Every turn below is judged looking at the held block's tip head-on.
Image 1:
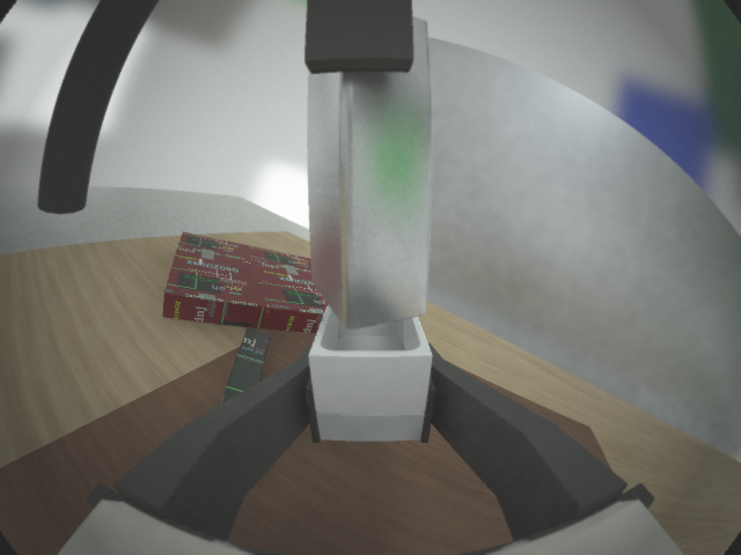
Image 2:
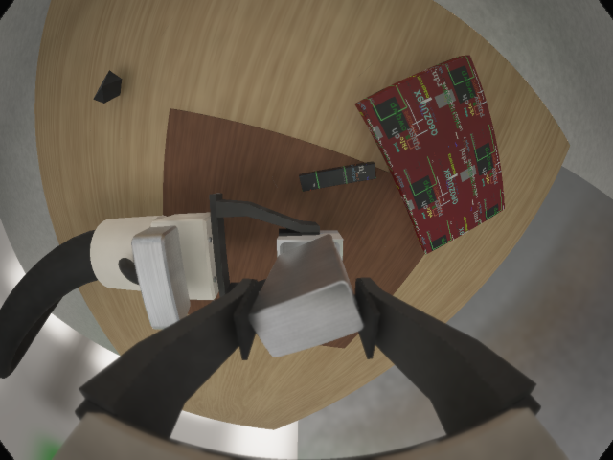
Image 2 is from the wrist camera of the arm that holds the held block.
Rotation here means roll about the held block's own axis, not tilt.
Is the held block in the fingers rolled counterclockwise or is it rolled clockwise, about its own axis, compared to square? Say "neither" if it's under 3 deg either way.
clockwise
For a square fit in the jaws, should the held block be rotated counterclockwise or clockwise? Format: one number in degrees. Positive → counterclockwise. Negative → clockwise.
23
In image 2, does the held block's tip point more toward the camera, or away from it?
away
